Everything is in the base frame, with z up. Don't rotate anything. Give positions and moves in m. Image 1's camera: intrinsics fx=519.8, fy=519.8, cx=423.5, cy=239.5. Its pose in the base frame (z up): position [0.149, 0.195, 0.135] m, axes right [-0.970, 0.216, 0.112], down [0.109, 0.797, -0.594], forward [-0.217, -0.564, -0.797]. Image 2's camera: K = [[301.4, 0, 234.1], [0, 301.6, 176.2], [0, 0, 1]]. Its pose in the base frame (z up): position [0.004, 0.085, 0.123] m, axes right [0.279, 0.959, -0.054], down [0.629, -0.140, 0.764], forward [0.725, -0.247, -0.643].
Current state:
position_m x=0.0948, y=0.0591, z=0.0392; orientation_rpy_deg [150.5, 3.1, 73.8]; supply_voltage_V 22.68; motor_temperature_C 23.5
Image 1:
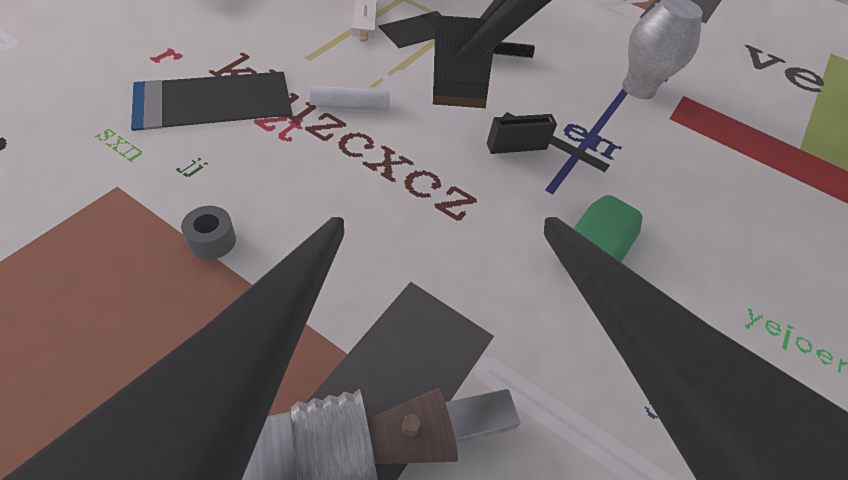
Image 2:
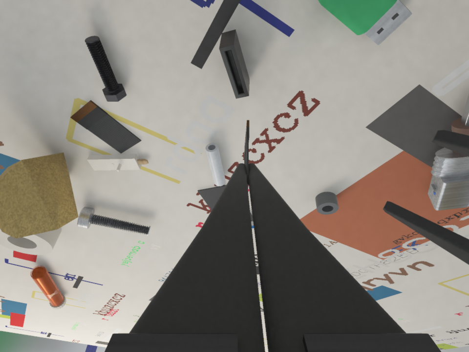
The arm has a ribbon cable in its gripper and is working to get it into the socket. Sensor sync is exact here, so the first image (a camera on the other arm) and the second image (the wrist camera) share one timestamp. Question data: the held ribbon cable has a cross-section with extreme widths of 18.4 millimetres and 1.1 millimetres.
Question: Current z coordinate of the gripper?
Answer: 0.0392 m
